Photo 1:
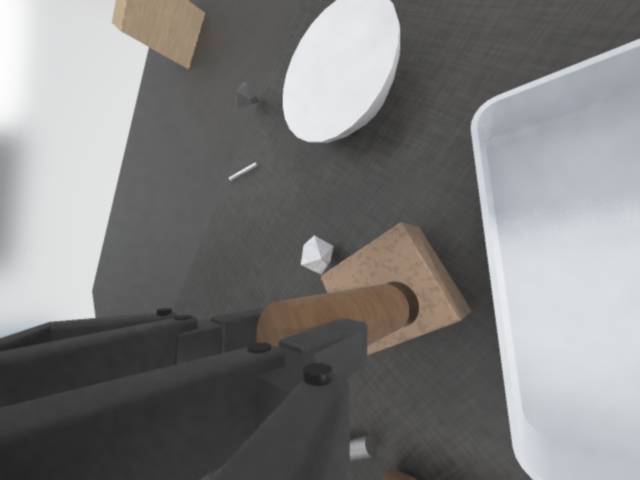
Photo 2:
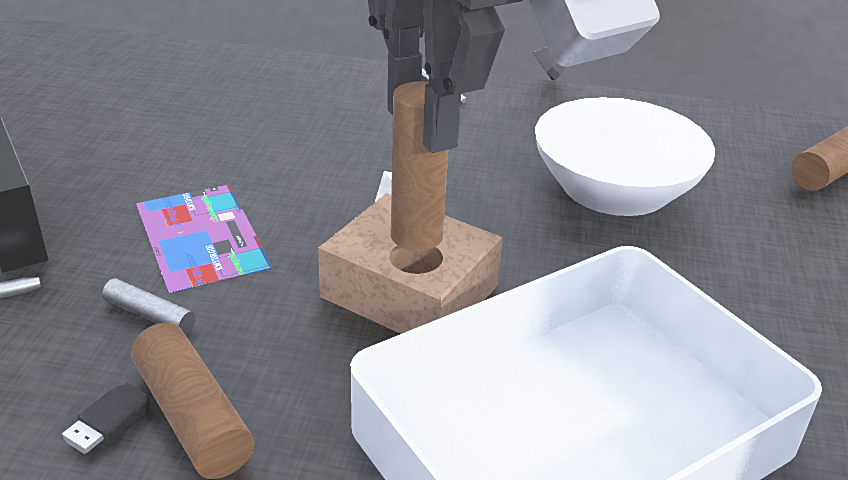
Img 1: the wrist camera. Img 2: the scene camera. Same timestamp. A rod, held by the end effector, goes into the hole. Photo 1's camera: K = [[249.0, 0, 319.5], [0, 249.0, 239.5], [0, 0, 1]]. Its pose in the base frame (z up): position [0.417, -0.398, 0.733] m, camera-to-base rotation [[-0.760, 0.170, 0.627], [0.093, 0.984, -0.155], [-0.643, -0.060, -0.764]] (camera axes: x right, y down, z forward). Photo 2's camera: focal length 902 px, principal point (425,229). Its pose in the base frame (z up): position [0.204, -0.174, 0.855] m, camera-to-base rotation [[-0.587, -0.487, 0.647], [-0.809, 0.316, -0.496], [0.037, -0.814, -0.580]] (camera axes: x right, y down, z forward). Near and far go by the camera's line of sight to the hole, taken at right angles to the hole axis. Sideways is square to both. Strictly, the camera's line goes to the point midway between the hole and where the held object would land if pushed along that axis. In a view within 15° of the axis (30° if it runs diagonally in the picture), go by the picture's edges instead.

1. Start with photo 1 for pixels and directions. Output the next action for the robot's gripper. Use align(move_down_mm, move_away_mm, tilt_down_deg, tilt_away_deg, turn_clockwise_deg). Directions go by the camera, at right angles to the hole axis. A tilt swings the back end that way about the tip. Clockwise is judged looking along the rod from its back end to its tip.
align(0.1, -0.1, 0, 0, 0)
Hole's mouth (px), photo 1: (396,304)
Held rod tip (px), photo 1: (386,307)
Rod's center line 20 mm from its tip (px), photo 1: (367,313)
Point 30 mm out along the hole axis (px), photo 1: (370,312)
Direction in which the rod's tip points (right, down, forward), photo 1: [0.64, 0.06, 0.76]
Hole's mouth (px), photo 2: (416,257)
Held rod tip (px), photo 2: (416,235)
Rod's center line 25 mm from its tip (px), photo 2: (418,190)
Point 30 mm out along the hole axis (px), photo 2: (418,205)
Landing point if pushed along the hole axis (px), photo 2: (416,256)
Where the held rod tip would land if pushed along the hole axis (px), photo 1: (396,304)
